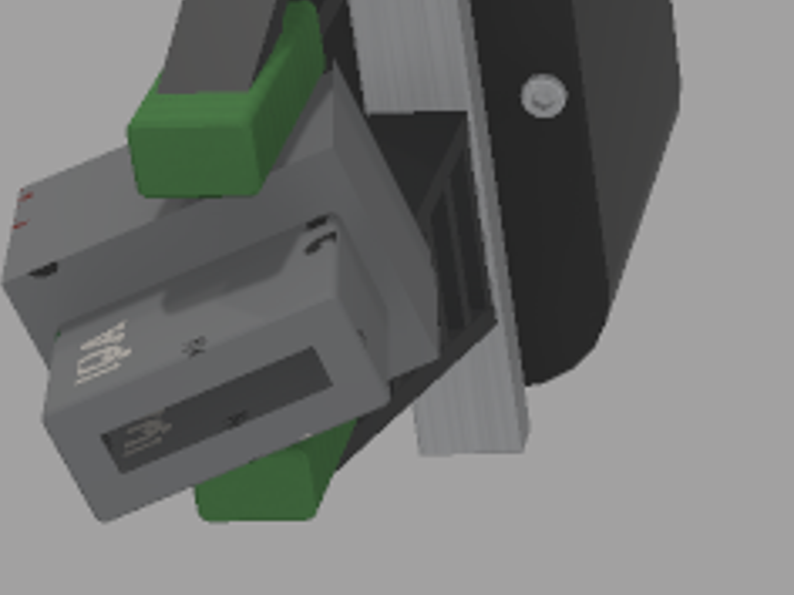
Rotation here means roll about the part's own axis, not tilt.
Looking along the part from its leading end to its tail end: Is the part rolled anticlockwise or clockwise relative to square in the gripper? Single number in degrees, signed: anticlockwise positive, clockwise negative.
16
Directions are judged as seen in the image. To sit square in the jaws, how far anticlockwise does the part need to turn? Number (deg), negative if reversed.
-16
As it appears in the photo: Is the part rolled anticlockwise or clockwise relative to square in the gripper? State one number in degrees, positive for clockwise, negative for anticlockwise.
-16
